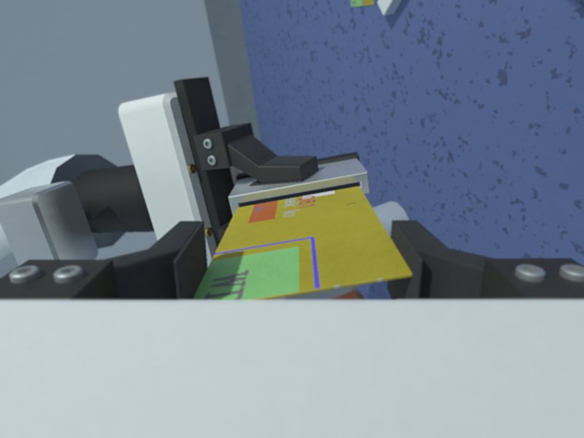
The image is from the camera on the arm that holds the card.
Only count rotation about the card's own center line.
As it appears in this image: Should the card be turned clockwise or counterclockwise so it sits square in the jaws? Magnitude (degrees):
Clockwise, 10 degrees
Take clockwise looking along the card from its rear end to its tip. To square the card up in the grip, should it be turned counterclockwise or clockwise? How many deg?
Clockwise, 10 degrees
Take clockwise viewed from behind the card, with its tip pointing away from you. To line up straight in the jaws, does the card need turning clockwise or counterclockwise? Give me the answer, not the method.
Clockwise
